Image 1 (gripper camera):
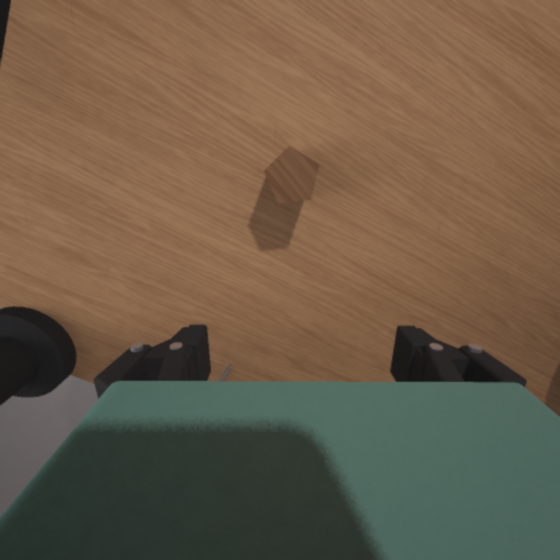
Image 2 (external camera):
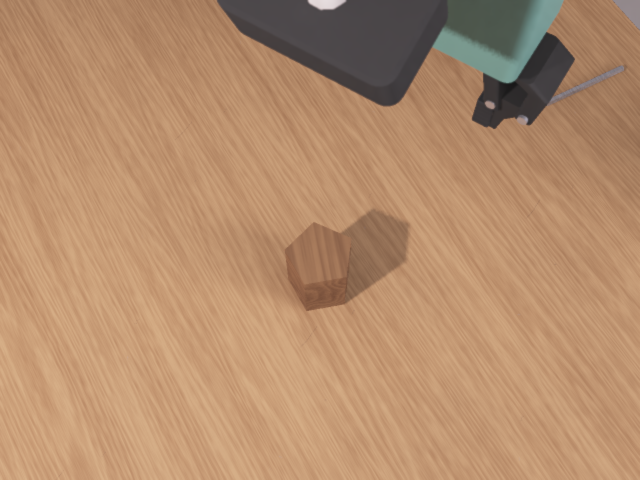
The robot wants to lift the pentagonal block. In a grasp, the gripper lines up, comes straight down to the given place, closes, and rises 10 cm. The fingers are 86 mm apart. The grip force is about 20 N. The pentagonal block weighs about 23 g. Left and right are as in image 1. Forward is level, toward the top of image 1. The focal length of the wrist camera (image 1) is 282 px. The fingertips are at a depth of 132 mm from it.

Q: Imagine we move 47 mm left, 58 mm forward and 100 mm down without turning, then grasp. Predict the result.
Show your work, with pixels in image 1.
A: Open fingertips: [171, 204] and [288, 204]
Their height above the table: 24 mm
Way in: a finger hits the pentagonal block at [301, 187].
Answer: A finger hits the pentagonal block on the way in.
